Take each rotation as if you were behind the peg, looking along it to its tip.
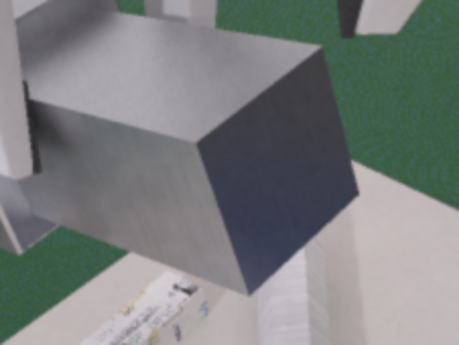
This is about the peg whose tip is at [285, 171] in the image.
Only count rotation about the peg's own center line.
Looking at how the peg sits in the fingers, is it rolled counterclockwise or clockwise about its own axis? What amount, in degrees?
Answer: clockwise, 15.1°
